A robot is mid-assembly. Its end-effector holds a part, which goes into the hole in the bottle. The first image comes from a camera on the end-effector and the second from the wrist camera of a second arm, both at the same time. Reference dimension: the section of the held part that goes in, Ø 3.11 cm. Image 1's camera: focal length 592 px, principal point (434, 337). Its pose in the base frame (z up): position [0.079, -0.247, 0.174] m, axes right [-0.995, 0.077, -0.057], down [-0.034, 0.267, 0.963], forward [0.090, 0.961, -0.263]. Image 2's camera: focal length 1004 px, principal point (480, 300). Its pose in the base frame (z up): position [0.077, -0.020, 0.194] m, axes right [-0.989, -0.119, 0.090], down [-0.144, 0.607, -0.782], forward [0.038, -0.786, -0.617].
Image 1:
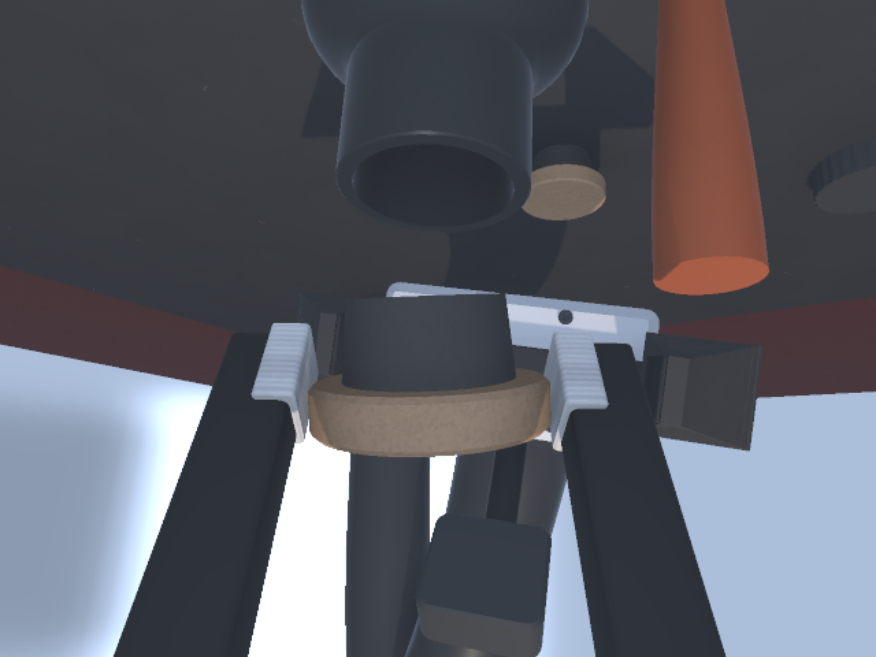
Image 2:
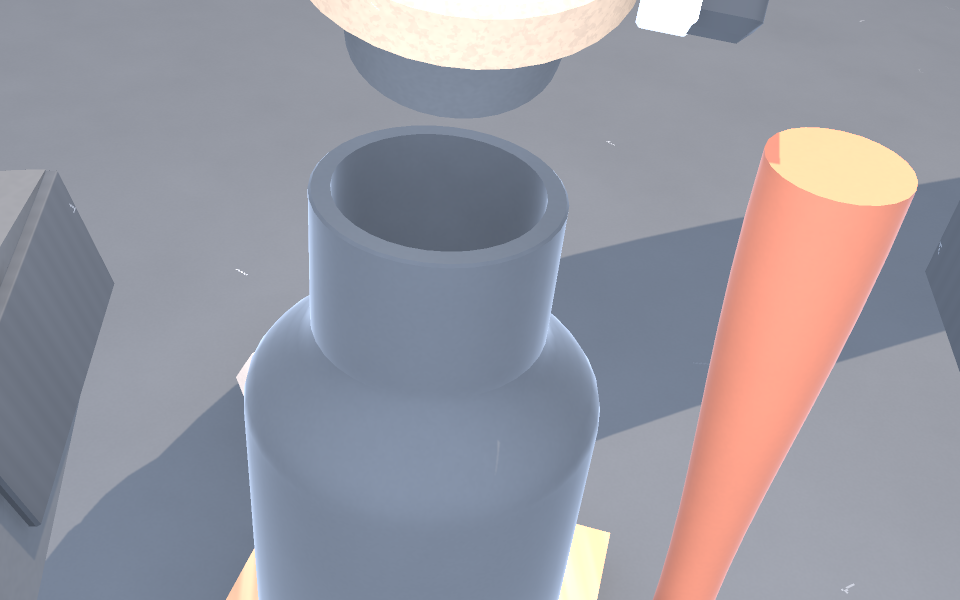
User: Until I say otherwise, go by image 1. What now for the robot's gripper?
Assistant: Swing the part's rear end 6° left and 19° closer to the camera, pivoting on its leading end. Move the part 2 mm farther from the camera. Then slide it straight in.
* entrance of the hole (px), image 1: (433, 190)
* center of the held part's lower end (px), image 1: (425, 296)
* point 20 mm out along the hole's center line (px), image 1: (426, 287)
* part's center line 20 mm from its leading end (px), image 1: (429, 405)
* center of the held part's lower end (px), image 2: (454, 36)
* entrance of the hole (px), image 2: (439, 187)
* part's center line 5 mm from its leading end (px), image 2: (457, 7)
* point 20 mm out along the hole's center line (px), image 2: (449, 59)
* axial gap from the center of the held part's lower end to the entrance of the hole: 22 mm
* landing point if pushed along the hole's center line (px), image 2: (442, 181)
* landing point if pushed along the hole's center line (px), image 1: (432, 185)
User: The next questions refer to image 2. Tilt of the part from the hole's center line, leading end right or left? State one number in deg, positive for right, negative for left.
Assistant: -2
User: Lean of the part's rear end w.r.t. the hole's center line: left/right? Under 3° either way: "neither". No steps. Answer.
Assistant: neither
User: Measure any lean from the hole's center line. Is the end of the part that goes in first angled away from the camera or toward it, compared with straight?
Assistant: away
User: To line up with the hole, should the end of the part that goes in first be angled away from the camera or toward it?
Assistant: toward
